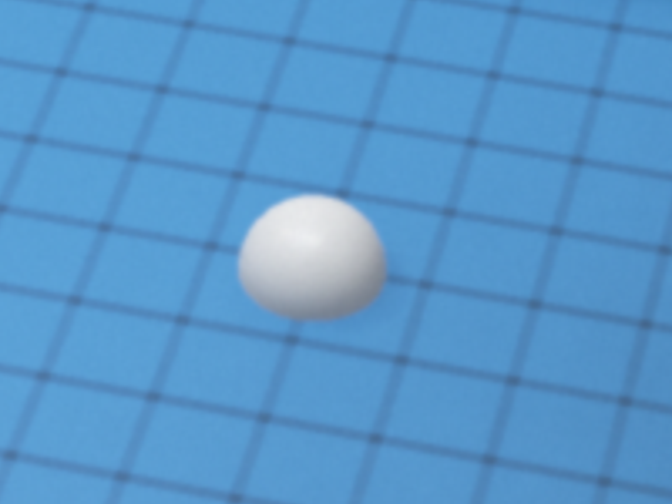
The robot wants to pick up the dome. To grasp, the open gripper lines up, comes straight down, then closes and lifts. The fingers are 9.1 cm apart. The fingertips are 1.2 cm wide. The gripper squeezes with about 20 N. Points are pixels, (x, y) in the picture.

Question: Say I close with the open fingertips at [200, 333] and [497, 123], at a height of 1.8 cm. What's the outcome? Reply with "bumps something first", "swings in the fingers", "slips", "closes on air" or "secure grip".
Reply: closes on air
